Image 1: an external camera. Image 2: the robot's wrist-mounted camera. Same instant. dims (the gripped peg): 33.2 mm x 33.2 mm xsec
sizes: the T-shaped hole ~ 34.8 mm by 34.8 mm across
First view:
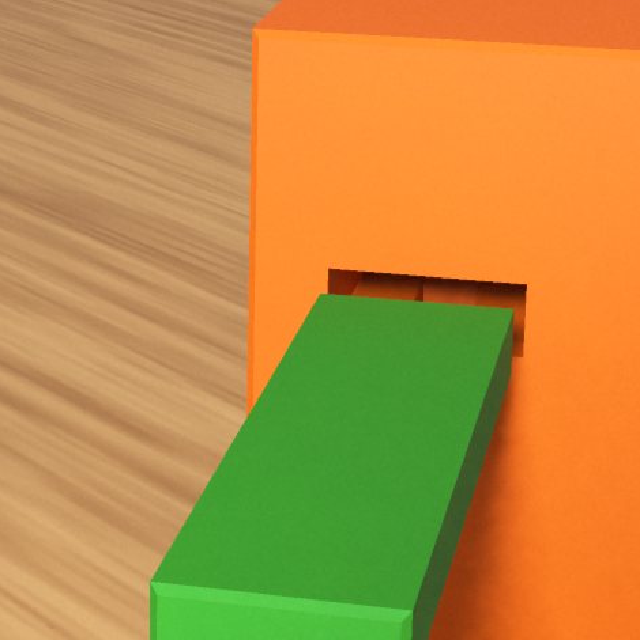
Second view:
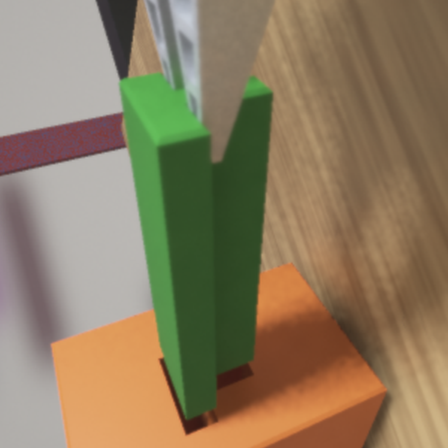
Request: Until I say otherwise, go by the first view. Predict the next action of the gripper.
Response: It's lined up and straight, so guide it straight in.
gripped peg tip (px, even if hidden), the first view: [413, 389]
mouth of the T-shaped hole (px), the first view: [423, 369]
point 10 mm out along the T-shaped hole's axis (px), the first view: [414, 389]
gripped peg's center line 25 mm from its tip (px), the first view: [391, 443]
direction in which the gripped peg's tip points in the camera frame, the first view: [0.24, -0.29, 0.93]
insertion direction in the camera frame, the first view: [0.24, -0.29, 0.93]
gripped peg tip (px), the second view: [211, 366]
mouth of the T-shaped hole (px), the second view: [210, 378]
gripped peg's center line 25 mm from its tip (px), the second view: [210, 329]
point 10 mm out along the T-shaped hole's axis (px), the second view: [210, 365]
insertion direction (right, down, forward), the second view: [0.01, 0.78, 0.62]
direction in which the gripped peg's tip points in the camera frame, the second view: [0.02, 0.78, 0.62]
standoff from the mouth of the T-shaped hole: 9.3 mm
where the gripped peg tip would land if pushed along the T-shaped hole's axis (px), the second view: [211, 379]
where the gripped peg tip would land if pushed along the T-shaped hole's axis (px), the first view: [421, 371]
